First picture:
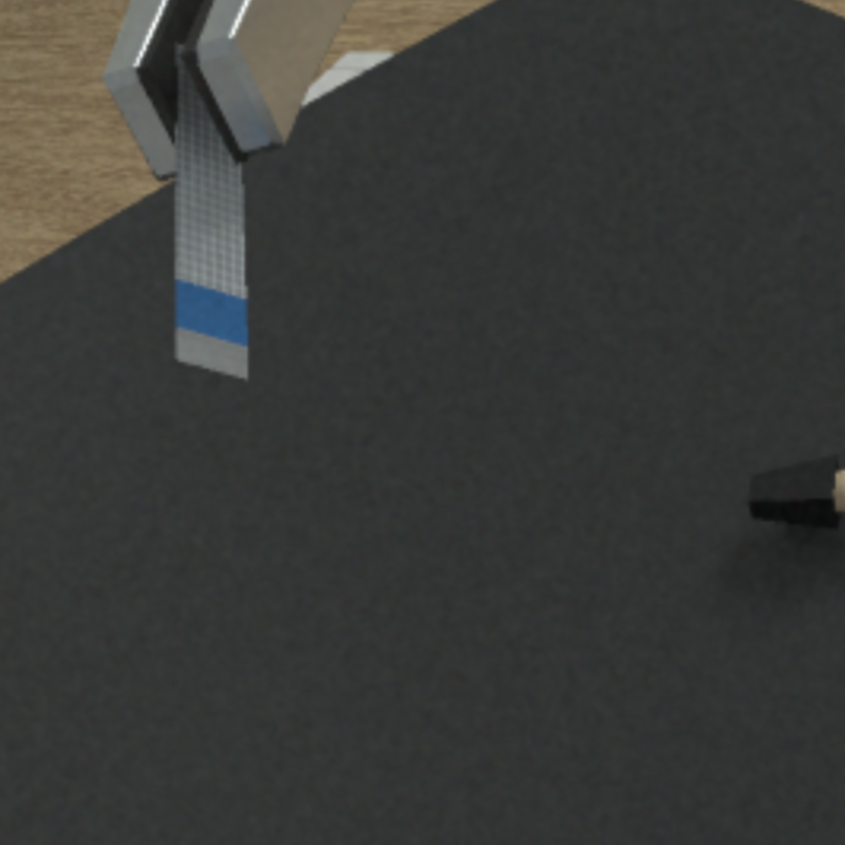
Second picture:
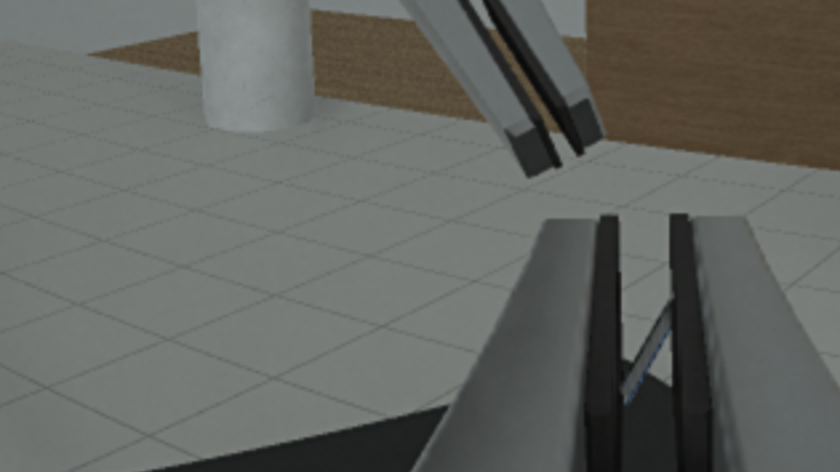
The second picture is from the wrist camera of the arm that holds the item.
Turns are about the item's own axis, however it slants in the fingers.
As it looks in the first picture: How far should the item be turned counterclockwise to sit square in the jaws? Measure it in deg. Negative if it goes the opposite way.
-30

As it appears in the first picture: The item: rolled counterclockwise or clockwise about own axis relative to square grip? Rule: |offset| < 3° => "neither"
Counterclockwise

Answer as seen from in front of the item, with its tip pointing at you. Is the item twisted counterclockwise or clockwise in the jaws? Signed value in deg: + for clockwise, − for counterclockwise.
-30

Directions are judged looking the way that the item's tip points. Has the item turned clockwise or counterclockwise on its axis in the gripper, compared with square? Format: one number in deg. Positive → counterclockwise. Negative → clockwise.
-30
